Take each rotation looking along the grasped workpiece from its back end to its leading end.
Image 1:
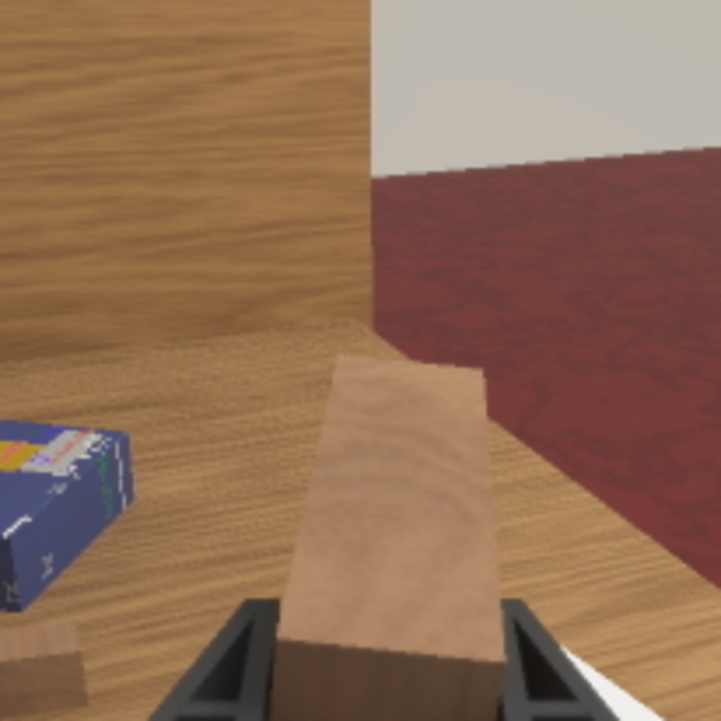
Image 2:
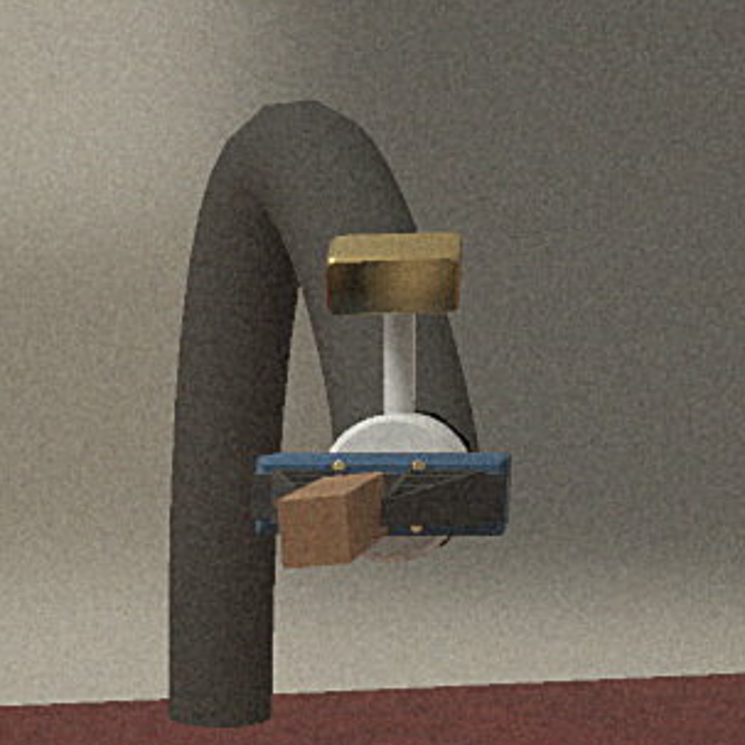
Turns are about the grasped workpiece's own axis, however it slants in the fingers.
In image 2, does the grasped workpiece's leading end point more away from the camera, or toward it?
Toward
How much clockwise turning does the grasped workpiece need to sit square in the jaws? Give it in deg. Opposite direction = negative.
-5.7
